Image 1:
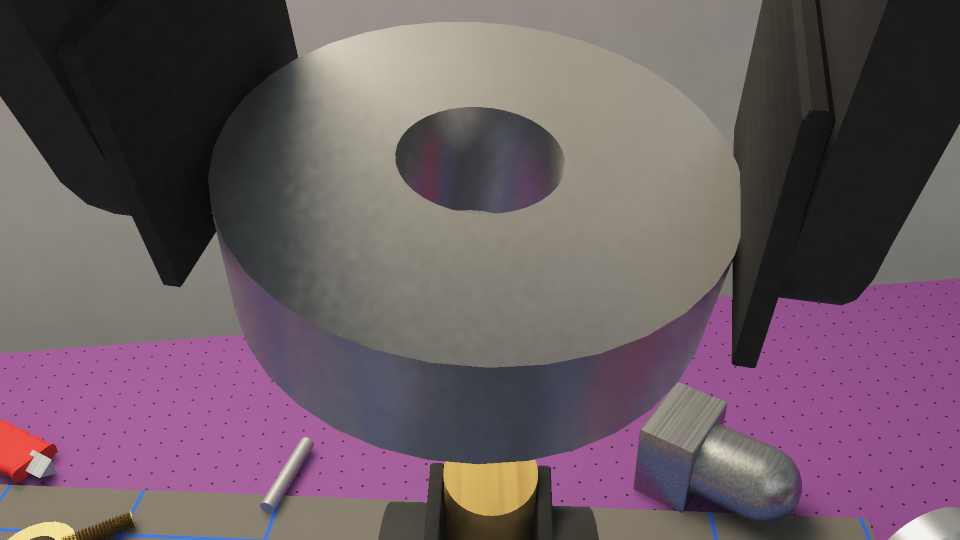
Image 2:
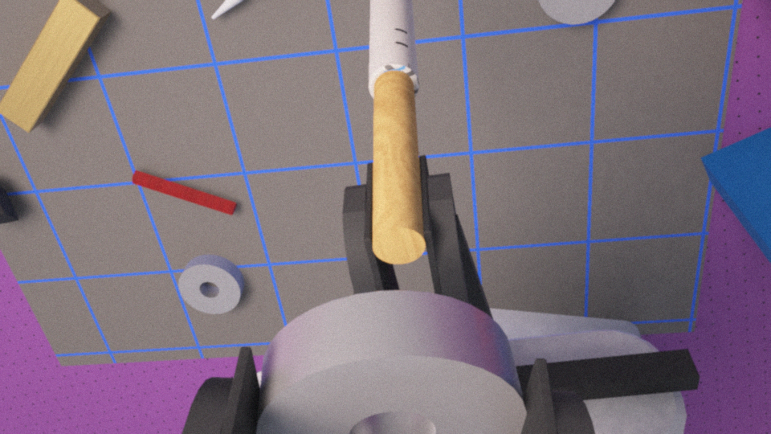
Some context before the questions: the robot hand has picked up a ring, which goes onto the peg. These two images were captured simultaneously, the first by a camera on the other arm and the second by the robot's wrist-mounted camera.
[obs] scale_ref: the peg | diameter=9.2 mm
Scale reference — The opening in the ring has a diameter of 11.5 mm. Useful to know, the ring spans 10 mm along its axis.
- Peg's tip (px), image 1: (490, 472)
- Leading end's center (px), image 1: (472, 260)
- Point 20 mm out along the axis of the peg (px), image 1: (494, 341)
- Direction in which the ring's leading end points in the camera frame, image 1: [-0.06, 0.69, 0.72]
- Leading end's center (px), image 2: (387, 369)
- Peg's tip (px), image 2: (398, 246)
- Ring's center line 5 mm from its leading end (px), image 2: (390, 400)
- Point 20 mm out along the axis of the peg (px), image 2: (401, 341)
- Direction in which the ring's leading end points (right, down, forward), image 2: [-0.06, -0.68, 0.73]
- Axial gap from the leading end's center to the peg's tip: 26.5 mm
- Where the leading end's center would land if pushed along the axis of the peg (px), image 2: (386, 237)
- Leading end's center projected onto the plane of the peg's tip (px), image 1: (472, 448)
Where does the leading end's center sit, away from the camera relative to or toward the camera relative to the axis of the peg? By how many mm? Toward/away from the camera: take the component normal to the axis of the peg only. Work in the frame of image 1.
2.6 mm away
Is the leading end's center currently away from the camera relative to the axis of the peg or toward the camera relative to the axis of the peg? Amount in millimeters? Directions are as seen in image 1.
2.6 mm away
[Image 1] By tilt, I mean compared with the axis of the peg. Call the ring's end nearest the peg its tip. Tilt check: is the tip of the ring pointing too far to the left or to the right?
left
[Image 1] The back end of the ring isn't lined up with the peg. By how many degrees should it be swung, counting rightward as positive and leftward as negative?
-3.0°
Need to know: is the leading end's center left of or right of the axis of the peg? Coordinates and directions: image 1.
Left
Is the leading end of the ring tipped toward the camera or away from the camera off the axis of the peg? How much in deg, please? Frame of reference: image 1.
0.1 degrees away
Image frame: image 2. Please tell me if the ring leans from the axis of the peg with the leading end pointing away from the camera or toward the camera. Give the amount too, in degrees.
0.4 degrees away
